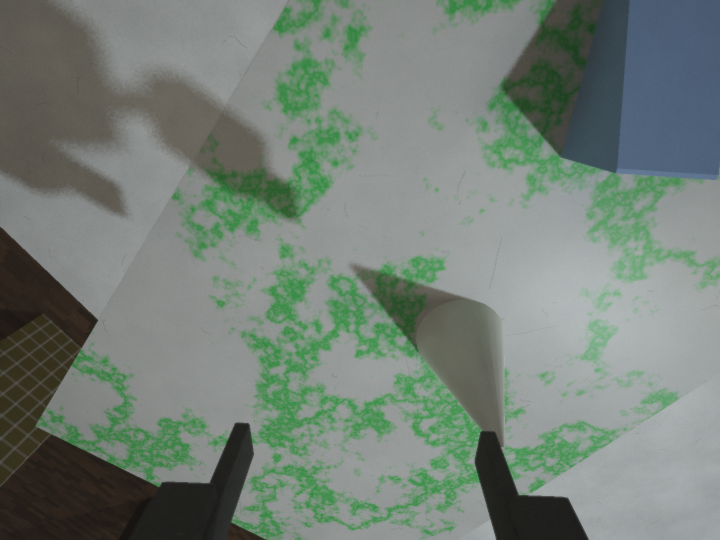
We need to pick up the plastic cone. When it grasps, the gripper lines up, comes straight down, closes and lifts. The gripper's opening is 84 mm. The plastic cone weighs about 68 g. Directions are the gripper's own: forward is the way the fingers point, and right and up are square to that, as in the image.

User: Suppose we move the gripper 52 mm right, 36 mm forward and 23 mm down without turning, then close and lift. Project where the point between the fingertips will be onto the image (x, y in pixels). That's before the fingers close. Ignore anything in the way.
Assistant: (471, 417)

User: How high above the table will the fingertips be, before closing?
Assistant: 67 mm

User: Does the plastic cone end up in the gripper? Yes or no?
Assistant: Yes

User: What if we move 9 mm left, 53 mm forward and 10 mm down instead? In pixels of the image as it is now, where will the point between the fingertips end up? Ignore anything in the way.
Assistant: (348, 369)

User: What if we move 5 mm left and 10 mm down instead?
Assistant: (351, 459)

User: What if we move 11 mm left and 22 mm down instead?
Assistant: (334, 480)

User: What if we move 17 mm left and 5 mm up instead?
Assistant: (317, 430)

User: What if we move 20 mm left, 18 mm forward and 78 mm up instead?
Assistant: (309, 226)

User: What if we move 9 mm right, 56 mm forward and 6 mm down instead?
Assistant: (383, 361)

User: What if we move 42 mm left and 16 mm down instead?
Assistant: (257, 466)

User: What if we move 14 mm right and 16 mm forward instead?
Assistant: (397, 409)
